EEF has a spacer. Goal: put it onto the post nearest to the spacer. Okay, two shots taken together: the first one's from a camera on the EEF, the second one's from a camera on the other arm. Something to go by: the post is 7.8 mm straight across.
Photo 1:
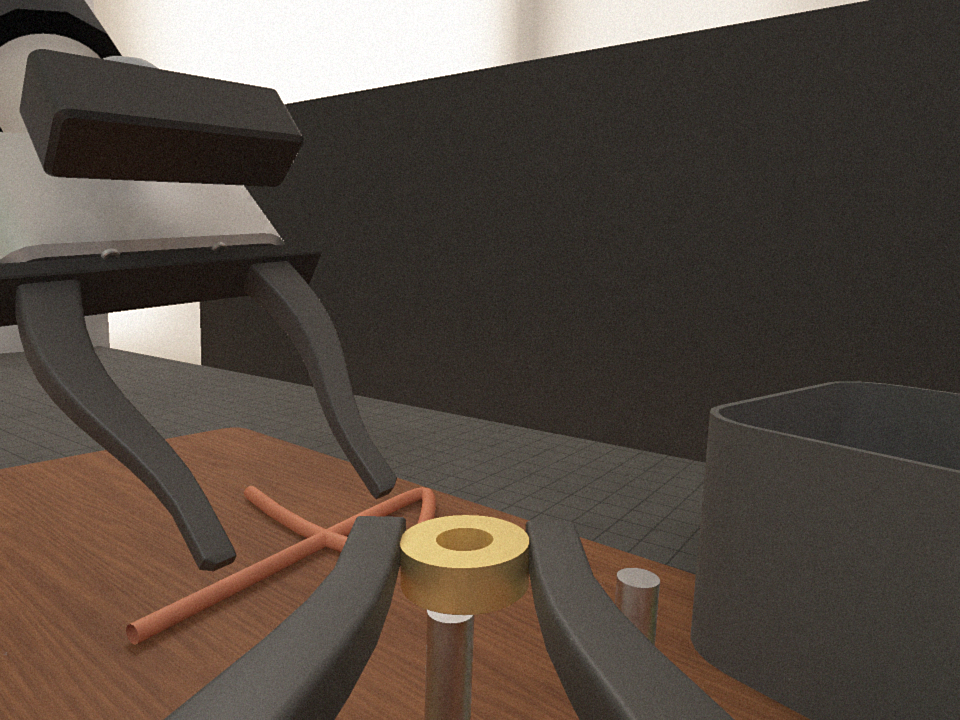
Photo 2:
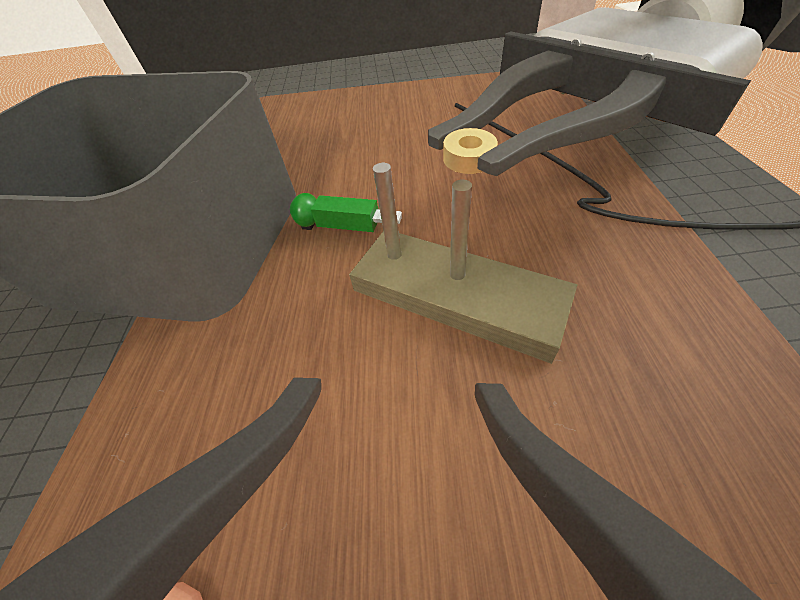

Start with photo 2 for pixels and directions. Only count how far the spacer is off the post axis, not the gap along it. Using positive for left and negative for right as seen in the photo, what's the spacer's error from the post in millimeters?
-2 mm
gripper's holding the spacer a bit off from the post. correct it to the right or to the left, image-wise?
to the left
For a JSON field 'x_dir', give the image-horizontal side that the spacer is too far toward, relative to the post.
right
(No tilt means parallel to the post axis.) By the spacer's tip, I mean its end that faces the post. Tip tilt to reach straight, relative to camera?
2° toward the camera.
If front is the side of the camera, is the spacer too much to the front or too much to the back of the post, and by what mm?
Too much to the back, 6 mm.
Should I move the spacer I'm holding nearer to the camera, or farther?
I should move it nearer.
